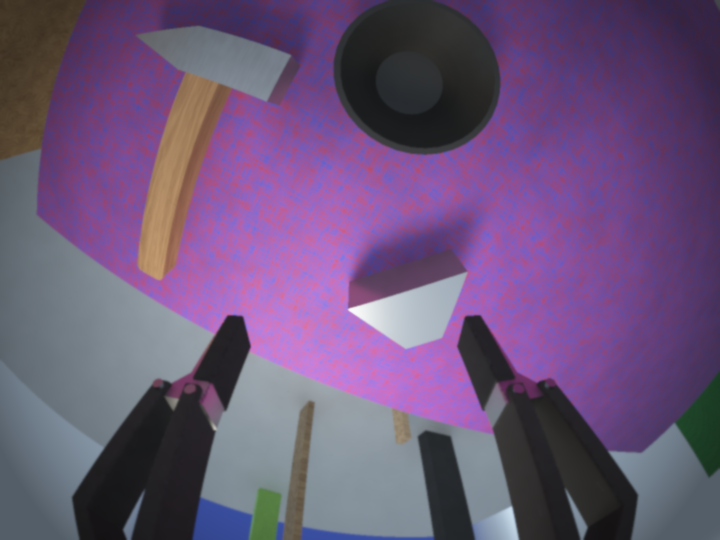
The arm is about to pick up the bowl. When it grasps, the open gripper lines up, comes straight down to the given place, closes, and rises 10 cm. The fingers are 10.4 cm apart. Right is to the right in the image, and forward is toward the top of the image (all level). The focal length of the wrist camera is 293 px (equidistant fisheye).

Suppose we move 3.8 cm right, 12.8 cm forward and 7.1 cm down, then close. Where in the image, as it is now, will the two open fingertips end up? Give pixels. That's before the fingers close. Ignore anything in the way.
(328, 67) and (498, 82)

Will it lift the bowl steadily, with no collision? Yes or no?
Yes
